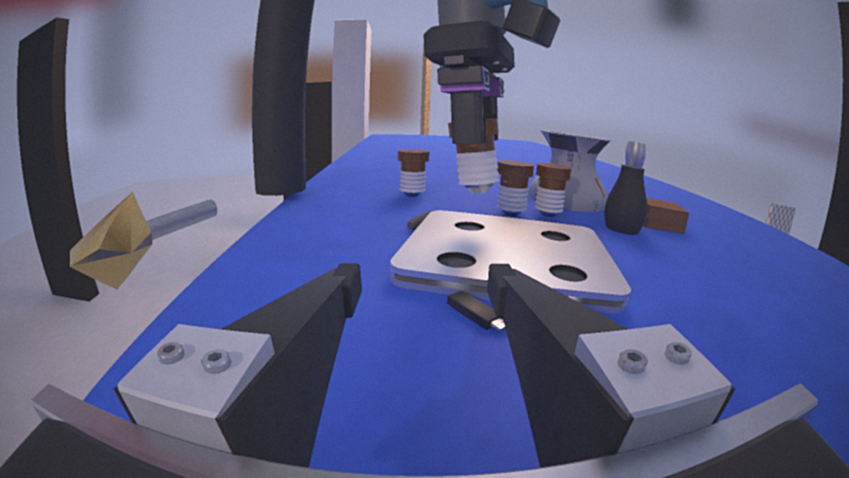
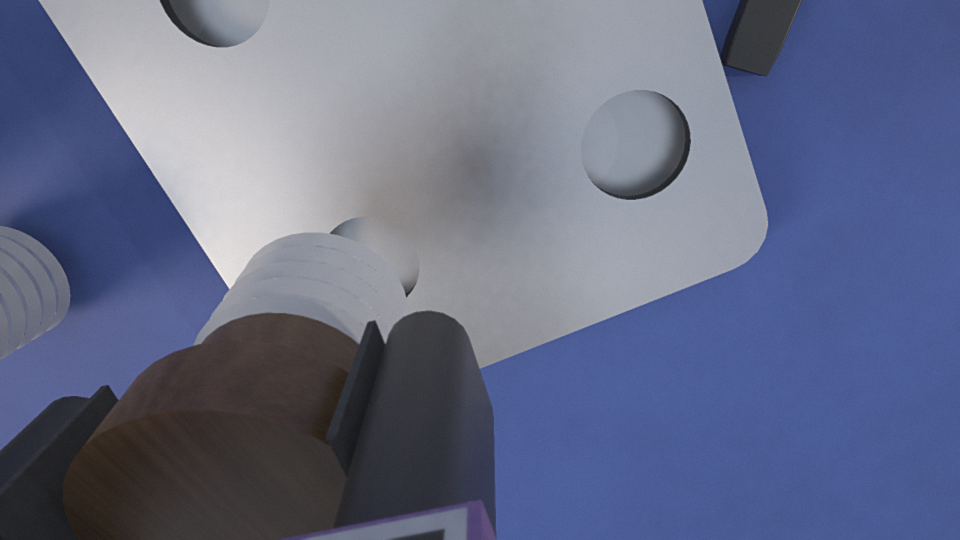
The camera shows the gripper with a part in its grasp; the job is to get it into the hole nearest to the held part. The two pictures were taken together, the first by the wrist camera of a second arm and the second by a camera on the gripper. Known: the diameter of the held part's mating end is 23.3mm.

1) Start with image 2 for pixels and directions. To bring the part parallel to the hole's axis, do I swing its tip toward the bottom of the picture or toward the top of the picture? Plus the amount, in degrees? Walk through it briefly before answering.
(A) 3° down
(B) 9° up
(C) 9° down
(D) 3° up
Tip at (333, 284)
50 mm back along its center line: (256, 473)
If it were straight, that would be at (230, 427)
The difference has a component of 50.3 px toward the bottom of the picture
At about 6.22 px/mm, that's 50.3 / 6.22 = 8.1 mm
Its rear end leans asin(8.1 / 50) = 9° that way, so its tip points toward the top of the picture
Answer: C
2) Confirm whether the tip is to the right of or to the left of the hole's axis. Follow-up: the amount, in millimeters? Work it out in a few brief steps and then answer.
Tip at (333, 284), hole at (369, 264)
Gap along the axis ≈ 30.6 mm
Pushed straight in, it lands at (364, 240)
Its miss has a component of 3.3 px to the left
Scale that way ≈ 3.75 px/mm
Offset = 3.3 / 3.75 = 0.9 mm
Answer: left, 0.9 mm
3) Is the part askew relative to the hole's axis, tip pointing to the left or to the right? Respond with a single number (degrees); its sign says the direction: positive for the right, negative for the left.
-2
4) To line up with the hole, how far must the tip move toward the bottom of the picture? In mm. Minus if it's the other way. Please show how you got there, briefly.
Tip at (333, 284), hole at (369, 264)
Gap along the axis ≈ 30.6 mm
Pushed straight in, it lands at (364, 240)
Its miss has a component of 24.0 px toward the top of the picture
Scale that way ≈ 3.58 px/mm
Offset = 24.0 / 3.58 = 6.7 mm
Answer: 6.7
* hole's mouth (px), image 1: (469, 225)
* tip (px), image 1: (479, 192)
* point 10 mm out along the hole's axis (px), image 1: (470, 214)
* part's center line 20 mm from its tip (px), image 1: (477, 168)
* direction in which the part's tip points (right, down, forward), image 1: [0.12, 0.95, 0.28]
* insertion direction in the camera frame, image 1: [-0.04, 0.94, 0.35]
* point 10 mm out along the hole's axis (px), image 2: (361, 278)
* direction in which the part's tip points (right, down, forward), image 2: [-0.01, -0.50, 0.87]
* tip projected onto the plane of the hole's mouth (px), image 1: (476, 227)
